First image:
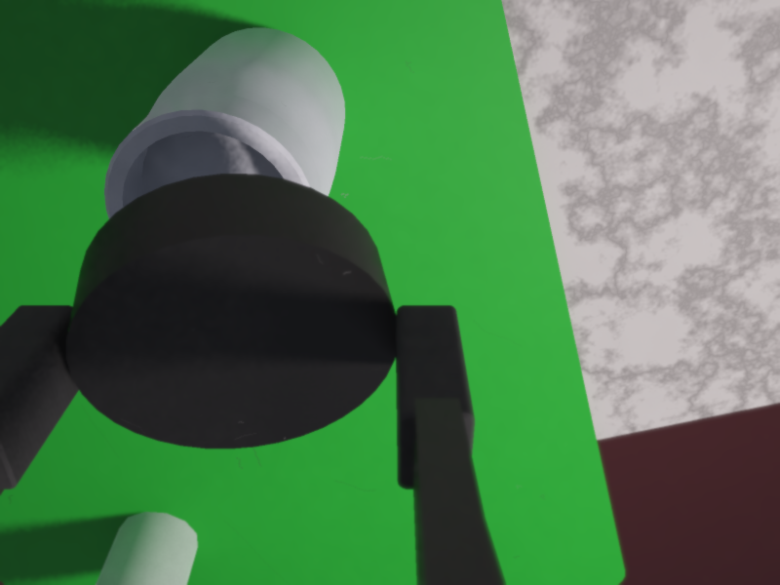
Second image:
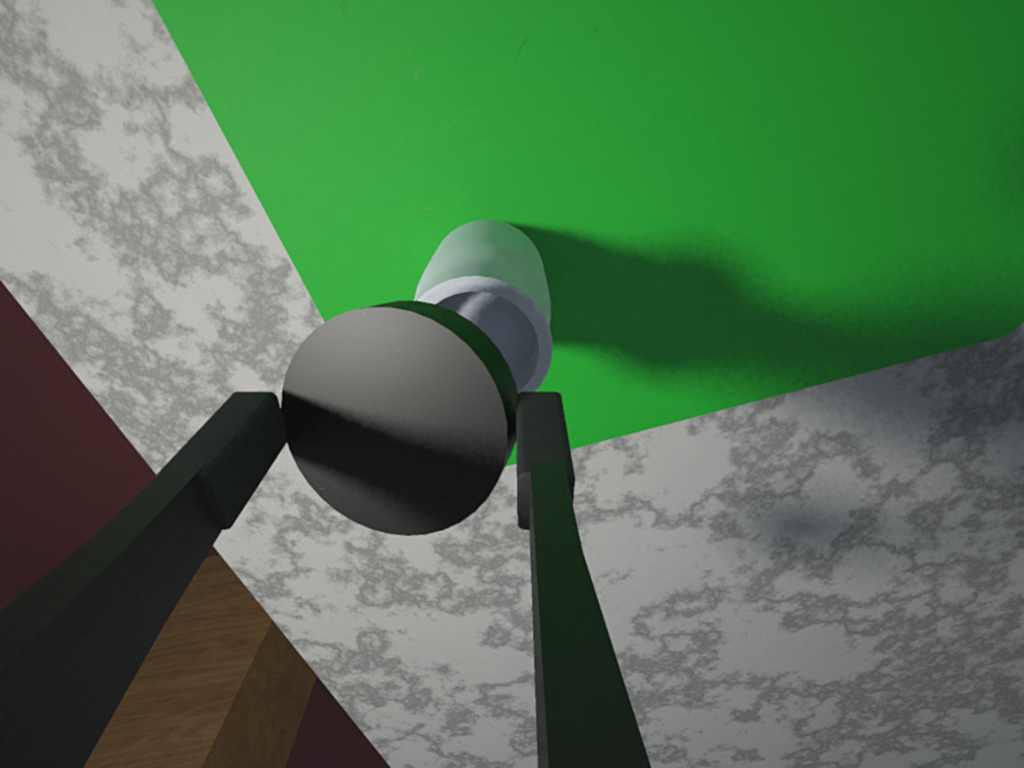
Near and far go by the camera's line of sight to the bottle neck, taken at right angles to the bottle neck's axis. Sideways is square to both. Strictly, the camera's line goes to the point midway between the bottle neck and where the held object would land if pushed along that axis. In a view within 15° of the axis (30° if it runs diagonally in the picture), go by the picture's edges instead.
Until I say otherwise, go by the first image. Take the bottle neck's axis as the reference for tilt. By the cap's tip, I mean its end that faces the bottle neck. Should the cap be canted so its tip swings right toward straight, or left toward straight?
Right
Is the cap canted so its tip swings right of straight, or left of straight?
Left
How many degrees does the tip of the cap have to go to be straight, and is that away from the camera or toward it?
6°, away from the camera
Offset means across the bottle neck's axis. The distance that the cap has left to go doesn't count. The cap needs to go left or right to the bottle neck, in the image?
Left
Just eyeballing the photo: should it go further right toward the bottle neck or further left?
It should go further left.
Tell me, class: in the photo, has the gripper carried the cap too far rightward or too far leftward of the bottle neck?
It has carried it too far rightward.
